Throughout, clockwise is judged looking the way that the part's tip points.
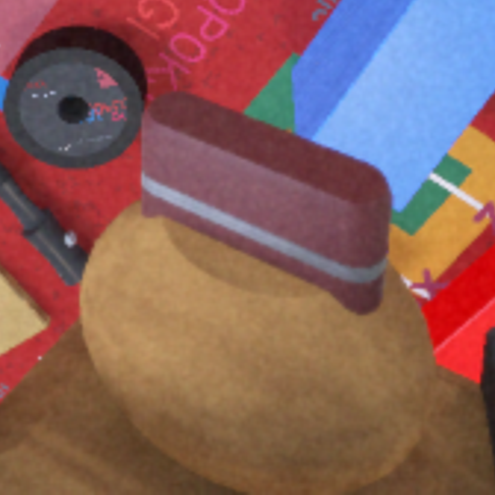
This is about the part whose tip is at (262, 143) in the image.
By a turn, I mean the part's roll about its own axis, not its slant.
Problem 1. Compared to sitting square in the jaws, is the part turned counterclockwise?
Yes
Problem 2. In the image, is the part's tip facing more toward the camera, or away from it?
Toward
